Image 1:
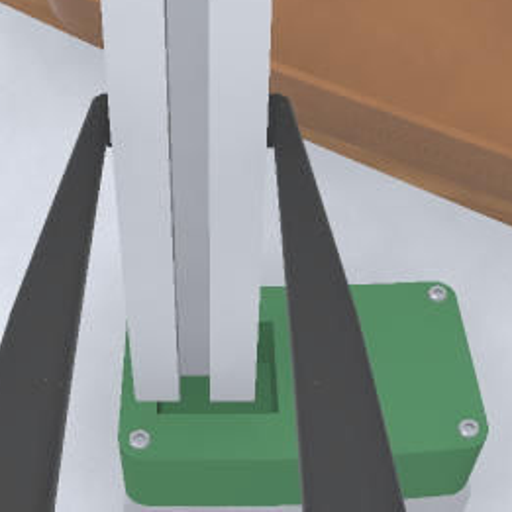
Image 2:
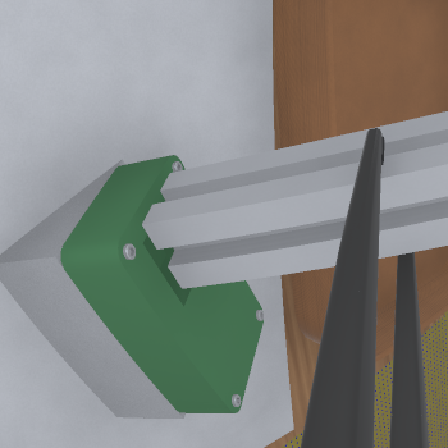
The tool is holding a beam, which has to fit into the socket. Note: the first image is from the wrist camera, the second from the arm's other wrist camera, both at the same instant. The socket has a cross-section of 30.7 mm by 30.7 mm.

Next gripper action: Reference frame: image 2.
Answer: Shift the beam 0.0061 m down in the image and 0.0014 m away from the camera. Then push it straight in.
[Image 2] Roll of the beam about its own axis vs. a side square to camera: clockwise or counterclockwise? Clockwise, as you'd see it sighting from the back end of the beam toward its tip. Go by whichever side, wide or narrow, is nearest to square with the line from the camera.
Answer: counterclockwise
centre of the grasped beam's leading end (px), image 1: [195, 356]
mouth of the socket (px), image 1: [217, 366]
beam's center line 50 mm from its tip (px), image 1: [192, 220]
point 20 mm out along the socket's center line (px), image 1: [217, 319]
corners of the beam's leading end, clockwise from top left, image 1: [142, 314], [251, 314], [254, 401], [135, 400]
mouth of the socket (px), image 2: [178, 246]
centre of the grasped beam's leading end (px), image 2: [175, 230]
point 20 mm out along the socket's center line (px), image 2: [225, 240]
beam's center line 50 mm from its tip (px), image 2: [302, 206]
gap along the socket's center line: 0.0008 m
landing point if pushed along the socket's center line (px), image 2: [173, 230]
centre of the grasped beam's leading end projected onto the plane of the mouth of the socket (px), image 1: [195, 358]
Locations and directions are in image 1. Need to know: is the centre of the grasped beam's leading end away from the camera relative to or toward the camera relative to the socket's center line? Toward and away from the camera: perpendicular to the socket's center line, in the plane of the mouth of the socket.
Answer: away
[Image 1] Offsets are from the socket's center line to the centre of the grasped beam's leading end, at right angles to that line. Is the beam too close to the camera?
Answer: No.
